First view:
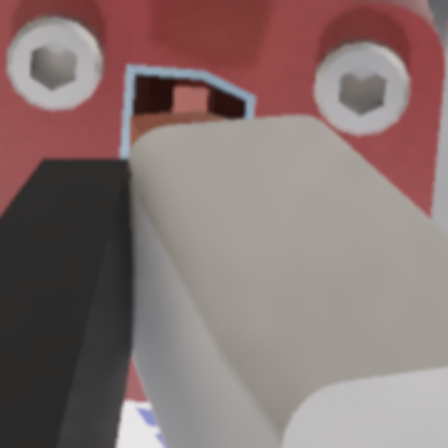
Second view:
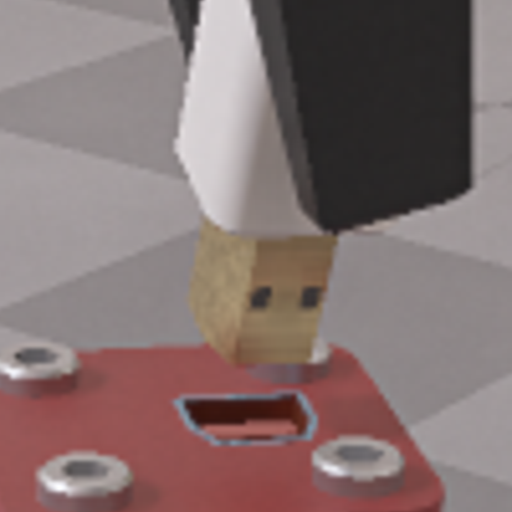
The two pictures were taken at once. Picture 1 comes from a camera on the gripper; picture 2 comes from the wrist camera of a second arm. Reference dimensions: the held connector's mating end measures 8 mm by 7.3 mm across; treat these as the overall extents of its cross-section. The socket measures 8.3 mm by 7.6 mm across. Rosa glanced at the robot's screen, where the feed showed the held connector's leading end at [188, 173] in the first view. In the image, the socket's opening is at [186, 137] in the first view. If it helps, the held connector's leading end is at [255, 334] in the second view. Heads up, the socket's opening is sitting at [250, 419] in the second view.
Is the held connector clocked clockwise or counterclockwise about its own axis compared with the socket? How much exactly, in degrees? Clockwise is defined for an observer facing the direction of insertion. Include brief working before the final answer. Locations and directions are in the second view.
Across its tip, its midline runs from [199, 335] to [311, 332]
Matched to the socket, that would run from [198, 332] to [312, 335]
So it's rolled about 5° counterclockwise
Answer: Counterclockwise, 5 degrees
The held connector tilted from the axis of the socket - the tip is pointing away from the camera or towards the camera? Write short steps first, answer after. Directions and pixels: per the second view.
If it were straight, the held connector would be seen about 69° from end-on
It's seen about 55° from end-on
Its rear end leans 69 - 55 = 14° towards the camera, so its tip points away from the camera
Answer: Away
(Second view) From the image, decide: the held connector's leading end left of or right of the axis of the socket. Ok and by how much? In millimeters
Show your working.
Tip at [255, 334], socket at [250, 419]
Gap along the axis ≈ 6.6 mm
Pushed straight in, it lands at [252, 422]
Its miss has a component of 2.4 px right
Scale that way ≈ 14.48 px/mm
Offset = 2.4 / 14.48 = 0.2 mm
Answer: Right, 0.2 mm
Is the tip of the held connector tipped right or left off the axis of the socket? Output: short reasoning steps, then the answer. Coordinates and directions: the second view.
Tip at [255, 334]
10 mm back along its center line: [281, 213]
If it were straight, that would be at [260, 194]
The difference has a component of 20.9 px right
At about 15.02 px/mm, that's 20.9 / 15.02 = 1.4 mm
Its rear end leans asin(1.4 / 10) = 8° that way, so its tip points left
Answer: Left
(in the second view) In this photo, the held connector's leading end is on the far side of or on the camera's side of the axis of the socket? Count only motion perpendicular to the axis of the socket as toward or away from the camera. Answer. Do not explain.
Camera's side
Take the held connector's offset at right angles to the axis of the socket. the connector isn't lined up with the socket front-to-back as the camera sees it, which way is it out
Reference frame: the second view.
forward, toward the camera
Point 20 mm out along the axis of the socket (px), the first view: [153, 265]
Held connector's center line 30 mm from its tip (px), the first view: [329, 386]
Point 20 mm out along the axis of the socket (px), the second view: [260, 142]
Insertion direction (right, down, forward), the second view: [-0.04, 0.92, 0.40]
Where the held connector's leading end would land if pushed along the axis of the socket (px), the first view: [196, 138]
